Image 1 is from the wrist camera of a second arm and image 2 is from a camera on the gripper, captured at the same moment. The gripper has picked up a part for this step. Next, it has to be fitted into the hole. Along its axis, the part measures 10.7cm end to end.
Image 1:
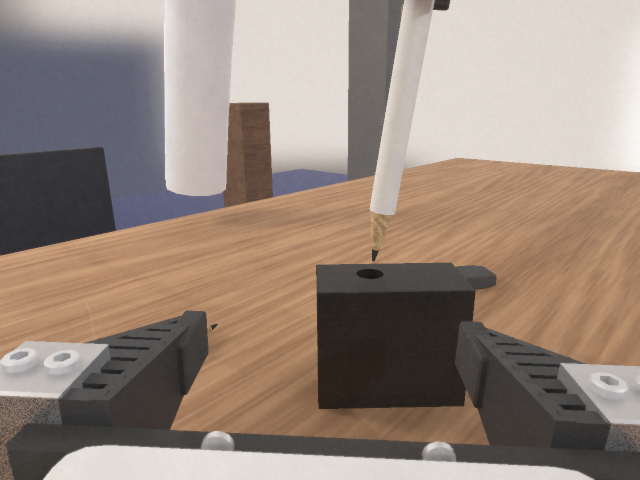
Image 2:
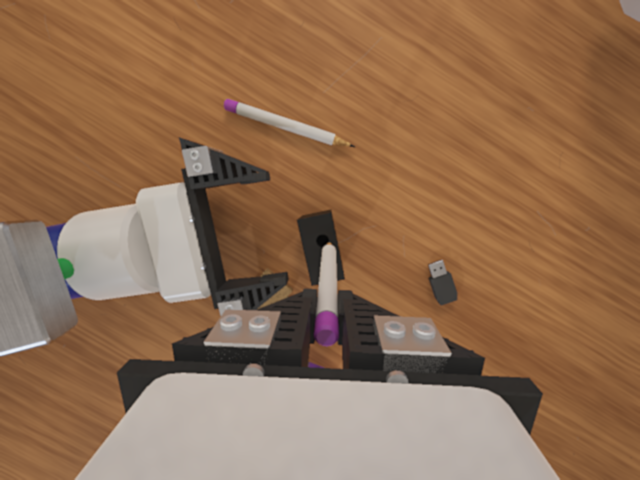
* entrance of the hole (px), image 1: [370, 273]
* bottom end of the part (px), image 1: [373, 261]
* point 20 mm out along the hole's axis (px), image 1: [371, 216]
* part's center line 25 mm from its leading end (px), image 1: [385, 190]
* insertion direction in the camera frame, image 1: [0.01, 0.95, 0.30]
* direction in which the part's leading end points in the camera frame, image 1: [-0.12, 0.94, 0.32]
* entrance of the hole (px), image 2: [322, 240]
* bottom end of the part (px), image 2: [329, 242]
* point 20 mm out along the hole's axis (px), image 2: [321, 245]
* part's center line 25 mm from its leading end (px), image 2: [328, 254]
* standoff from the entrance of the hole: 2.8 mm
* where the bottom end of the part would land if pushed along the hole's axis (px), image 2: [329, 241]
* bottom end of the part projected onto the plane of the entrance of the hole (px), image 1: [373, 268]
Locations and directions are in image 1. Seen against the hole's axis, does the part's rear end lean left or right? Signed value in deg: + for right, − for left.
7.9
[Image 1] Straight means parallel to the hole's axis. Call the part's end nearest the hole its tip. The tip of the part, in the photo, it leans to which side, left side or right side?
left
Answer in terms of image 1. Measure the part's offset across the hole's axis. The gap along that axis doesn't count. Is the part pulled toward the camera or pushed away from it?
pushed
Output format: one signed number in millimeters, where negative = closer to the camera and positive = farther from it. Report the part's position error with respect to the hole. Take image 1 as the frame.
4.7
